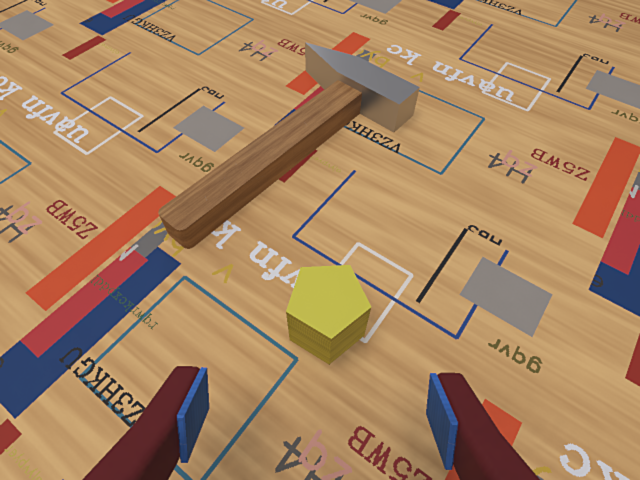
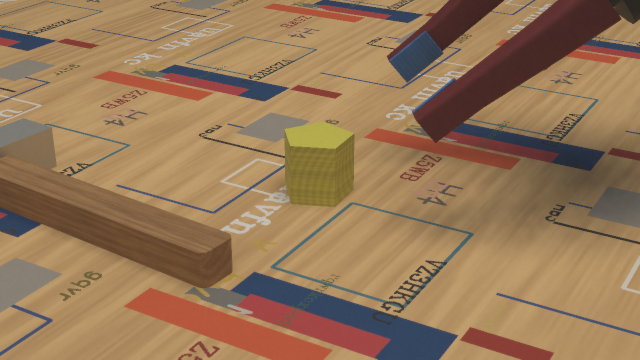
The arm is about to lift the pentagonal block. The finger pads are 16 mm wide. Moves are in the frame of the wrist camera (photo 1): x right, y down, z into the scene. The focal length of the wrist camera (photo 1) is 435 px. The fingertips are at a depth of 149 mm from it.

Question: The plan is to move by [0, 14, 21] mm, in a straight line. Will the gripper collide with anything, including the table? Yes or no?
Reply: No

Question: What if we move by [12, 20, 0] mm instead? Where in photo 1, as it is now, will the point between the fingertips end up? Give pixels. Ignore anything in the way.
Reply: [353, 448]

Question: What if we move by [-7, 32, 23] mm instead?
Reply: [301, 452]

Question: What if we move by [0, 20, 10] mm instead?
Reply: [318, 436]
